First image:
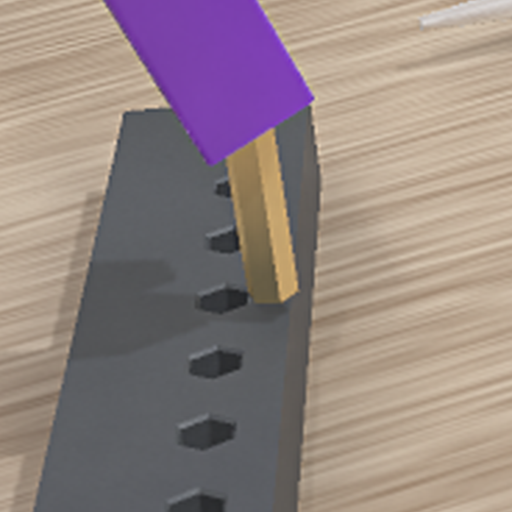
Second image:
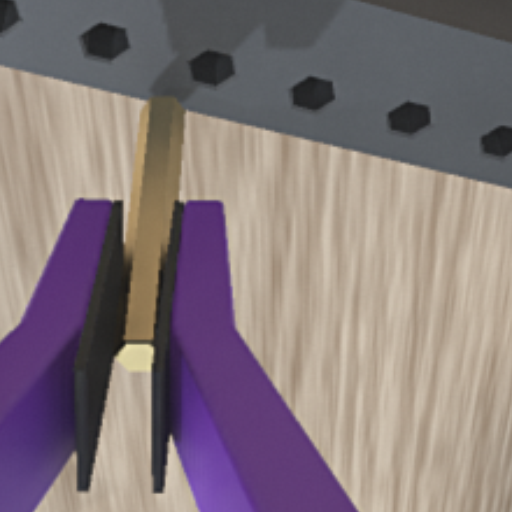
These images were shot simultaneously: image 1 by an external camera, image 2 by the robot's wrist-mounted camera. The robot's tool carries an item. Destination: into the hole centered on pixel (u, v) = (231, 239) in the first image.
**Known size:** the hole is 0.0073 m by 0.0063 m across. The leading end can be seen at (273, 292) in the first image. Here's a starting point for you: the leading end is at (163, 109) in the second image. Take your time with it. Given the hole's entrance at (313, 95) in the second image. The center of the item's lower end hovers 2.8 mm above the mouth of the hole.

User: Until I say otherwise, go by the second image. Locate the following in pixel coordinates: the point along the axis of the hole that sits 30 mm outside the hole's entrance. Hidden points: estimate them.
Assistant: (331, 251)
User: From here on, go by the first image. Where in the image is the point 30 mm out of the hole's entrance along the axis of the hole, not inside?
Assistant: (198, 33)
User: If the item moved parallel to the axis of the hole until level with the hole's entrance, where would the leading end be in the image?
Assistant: (276, 312)
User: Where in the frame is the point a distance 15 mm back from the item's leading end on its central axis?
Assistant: (257, 189)
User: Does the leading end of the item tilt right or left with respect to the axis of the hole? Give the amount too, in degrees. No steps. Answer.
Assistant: 0 deg
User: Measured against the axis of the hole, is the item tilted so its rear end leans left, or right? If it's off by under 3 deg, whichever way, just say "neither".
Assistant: neither
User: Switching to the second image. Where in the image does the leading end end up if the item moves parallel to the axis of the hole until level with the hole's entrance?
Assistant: (163, 96)
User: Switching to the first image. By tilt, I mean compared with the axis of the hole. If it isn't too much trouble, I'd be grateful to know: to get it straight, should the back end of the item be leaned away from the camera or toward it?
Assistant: Away
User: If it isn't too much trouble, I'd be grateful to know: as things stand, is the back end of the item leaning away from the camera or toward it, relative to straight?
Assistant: Toward
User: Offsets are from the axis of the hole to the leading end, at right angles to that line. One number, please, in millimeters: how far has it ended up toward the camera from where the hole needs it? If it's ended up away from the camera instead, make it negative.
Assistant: +21.9 mm
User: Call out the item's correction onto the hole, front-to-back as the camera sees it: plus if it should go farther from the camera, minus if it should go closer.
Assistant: +21.9 mm
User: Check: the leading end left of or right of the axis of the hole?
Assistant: right
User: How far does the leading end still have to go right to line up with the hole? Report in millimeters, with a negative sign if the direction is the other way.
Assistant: -4.3
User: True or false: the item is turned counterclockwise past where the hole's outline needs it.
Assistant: True
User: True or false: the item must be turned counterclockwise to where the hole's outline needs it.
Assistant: False
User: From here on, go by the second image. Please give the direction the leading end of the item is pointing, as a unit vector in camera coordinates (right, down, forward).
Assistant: [0.00, -0.60, 0.80]
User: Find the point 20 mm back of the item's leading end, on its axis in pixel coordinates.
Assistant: (153, 210)
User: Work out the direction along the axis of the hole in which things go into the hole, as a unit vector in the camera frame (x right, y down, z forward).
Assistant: [-0.06, -0.62, 0.79]
